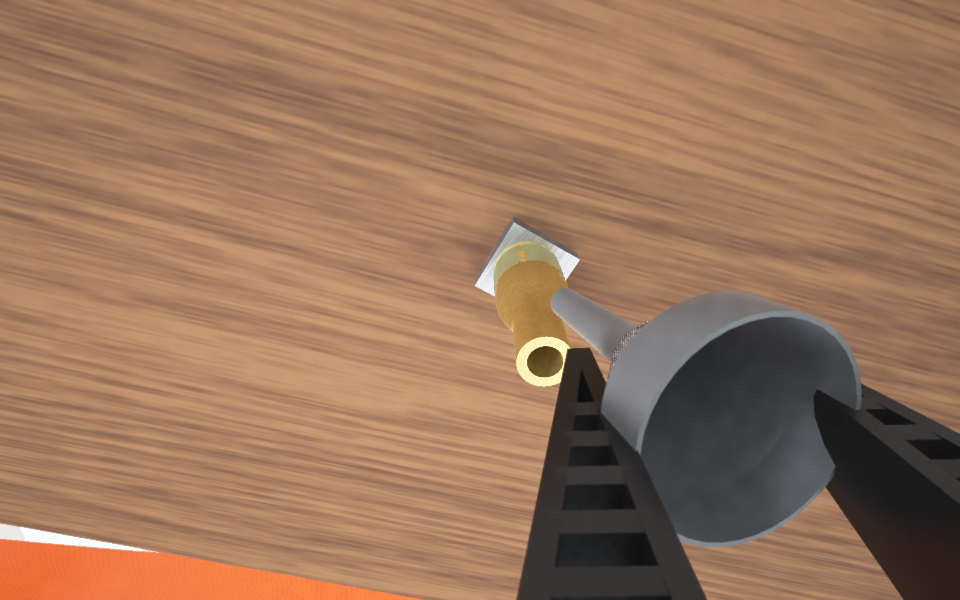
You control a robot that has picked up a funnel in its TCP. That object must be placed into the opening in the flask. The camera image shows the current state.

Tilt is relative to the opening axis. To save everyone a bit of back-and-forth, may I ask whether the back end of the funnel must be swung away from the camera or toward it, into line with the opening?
Away
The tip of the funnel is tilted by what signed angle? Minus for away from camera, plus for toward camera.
-4°
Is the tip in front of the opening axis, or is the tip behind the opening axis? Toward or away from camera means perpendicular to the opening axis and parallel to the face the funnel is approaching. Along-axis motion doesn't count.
in front
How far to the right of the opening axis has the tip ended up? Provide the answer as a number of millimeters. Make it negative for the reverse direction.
9
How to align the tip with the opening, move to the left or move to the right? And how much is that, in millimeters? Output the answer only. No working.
9 mm left
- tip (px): (563, 301)
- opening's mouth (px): (545, 362)
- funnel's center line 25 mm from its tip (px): (610, 334)
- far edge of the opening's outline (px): (549, 377)
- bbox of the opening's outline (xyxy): [526, 346, 563, 377]
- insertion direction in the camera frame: [0.00, -0.41, 0.91]
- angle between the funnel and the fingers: 16 degrees
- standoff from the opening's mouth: 22 mm
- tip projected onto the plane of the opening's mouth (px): (553, 269)
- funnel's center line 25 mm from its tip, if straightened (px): (580, 351)
